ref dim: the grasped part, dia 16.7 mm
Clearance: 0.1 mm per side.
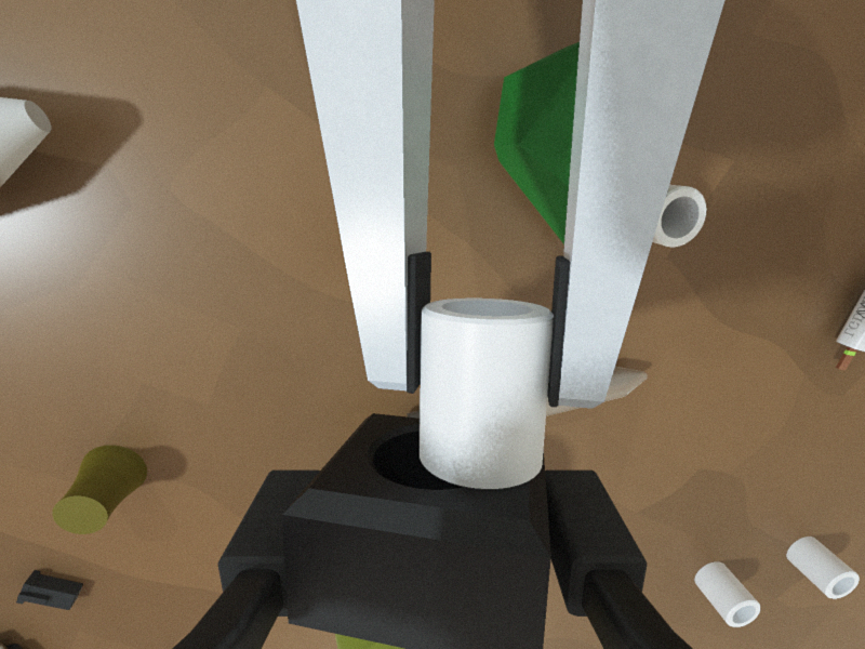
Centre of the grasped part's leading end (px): (479, 454)
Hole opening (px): (434, 451)
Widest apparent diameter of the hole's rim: 122 px
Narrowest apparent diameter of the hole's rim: 60 px
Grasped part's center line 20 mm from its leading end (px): (486, 311)
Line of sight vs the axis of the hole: 62°
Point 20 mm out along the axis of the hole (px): (437, 310)
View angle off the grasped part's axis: 62°
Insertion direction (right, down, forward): [-0.02, 0.98, 0.21]
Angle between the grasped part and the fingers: 0°
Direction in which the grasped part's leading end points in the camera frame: [-0.02, 0.98, 0.21]
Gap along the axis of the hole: 0.1 mm
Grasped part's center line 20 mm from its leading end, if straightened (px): (486, 311)
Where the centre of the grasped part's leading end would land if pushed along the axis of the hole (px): (479, 455)
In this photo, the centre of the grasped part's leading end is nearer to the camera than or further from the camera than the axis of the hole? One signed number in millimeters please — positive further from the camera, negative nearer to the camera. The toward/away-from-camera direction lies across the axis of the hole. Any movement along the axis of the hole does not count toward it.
-0.3
